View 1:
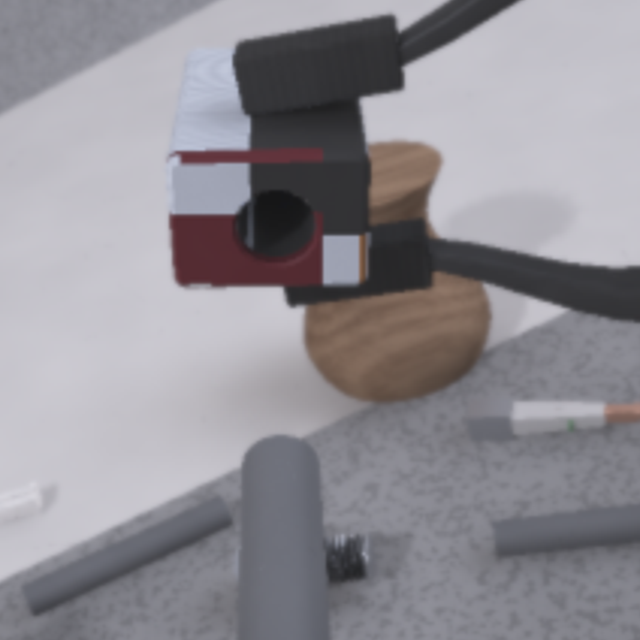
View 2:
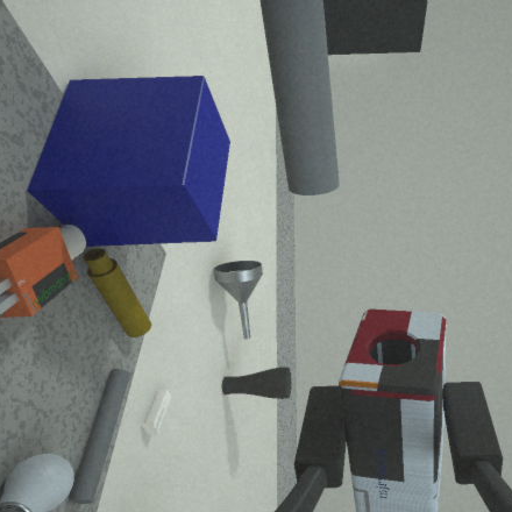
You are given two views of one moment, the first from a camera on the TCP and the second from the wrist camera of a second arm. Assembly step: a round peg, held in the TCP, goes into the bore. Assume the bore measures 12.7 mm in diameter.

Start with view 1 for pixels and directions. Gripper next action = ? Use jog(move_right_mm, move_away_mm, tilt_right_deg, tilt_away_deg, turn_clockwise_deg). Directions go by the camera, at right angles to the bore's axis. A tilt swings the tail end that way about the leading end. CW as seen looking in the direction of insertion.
jog(-0.6, -14.9, 0, 1, 0)
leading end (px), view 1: [280, 466]
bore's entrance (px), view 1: [276, 229]
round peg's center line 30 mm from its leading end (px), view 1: [283, 625]
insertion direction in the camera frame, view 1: [0.00, -0.56, 0.83]
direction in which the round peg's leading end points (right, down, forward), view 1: [0.00, -0.54, 0.84]
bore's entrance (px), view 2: [393, 346]
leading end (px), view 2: [314, 186]
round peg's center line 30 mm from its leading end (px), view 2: [294, 20]
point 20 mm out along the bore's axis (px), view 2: [389, 277]
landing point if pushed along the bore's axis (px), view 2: [335, 343]
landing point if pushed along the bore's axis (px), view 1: [280, 311]
